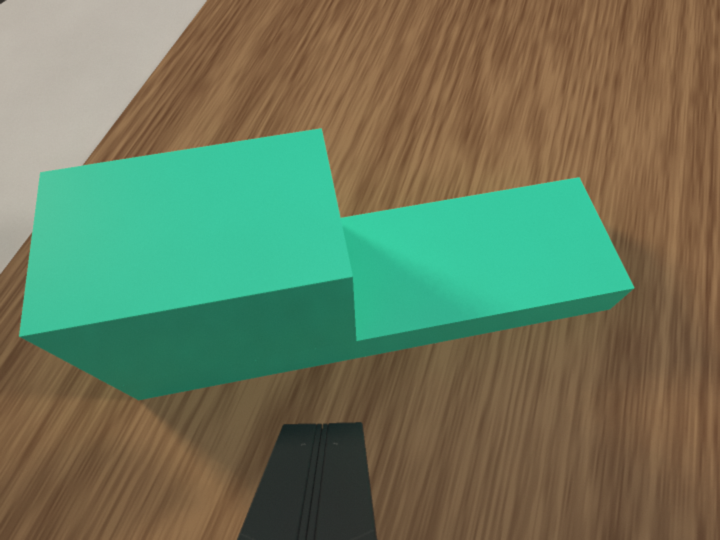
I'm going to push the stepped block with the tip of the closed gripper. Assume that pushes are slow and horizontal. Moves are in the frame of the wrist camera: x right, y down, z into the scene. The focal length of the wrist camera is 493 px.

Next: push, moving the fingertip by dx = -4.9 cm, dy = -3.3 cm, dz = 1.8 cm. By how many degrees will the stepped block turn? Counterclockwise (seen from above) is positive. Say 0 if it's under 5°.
-14

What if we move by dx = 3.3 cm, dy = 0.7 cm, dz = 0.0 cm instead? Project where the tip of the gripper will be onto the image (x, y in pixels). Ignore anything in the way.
[460, 487]

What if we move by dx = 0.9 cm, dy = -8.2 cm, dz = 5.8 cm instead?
[360, 171]
